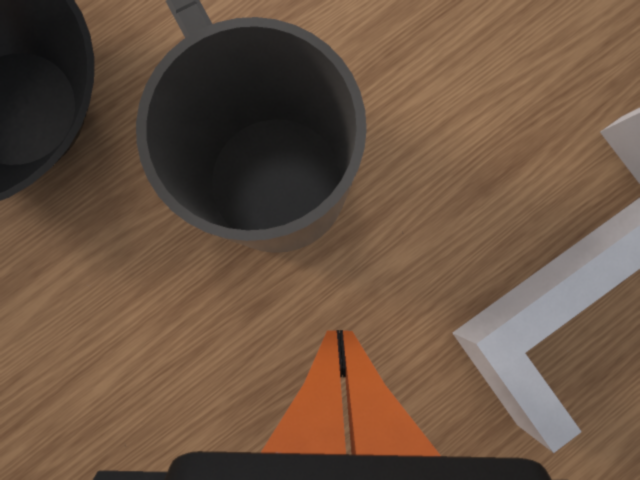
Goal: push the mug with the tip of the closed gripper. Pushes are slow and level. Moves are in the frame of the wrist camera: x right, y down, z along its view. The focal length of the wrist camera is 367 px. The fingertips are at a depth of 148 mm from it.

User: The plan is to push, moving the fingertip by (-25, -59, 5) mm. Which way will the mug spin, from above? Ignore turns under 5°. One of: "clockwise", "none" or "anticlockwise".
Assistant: none

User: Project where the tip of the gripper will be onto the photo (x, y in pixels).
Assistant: (279, 188)

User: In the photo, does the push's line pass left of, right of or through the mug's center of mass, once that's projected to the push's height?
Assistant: Through it

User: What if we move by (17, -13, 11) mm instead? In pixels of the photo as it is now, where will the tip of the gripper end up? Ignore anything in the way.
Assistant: (377, 297)

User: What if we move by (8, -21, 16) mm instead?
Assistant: (355, 277)

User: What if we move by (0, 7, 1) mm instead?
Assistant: (339, 350)

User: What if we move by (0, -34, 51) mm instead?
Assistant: (334, 247)

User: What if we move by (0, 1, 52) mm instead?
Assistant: (334, 311)

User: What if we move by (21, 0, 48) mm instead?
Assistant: (374, 310)

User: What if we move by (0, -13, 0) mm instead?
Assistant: (339, 300)
